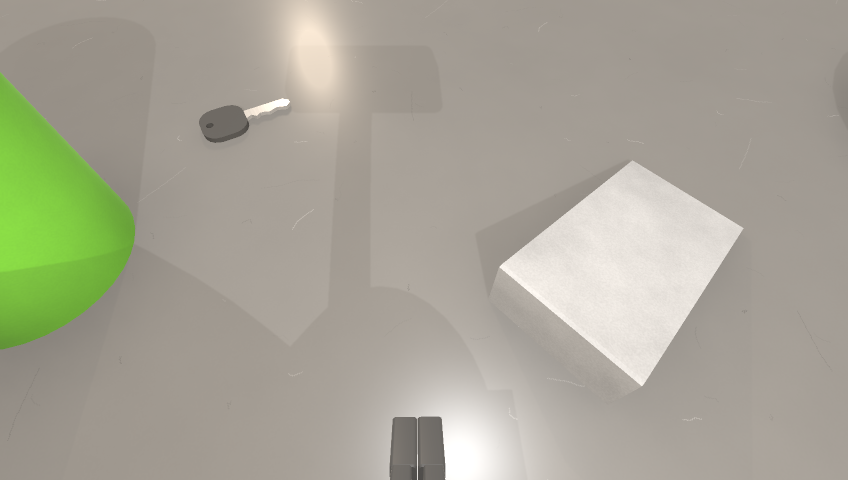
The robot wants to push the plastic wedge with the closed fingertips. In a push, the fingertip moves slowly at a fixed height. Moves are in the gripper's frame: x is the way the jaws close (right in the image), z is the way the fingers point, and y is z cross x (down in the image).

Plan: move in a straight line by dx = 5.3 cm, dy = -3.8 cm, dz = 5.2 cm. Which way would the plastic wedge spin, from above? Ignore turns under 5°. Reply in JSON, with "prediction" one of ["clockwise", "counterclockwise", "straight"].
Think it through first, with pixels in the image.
The push goes from (417, 427) to (545, 254).
In the image, it goes mostly up.
The center of mass is at (610, 274). Projected to the push's height, it's at (615, 267).
The push's line passes left of the center of mass.
Pushing up, left of the center of mass, turns it clockwise.
Answer: {"prediction": "clockwise"}
